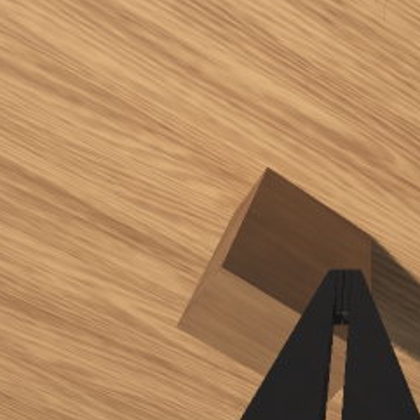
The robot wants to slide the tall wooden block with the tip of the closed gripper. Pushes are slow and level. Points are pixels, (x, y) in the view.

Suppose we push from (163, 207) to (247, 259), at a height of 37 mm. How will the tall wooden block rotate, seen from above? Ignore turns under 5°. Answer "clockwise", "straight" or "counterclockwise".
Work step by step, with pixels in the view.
In the view, it goes mostly right.
The center of mass is at (291, 273). Projected to the push's height, it's at (293, 262).
The push's line passes below the center of mass.
Pushing right, below the center of mass, turns it counterclockwise.
Answer: counterclockwise
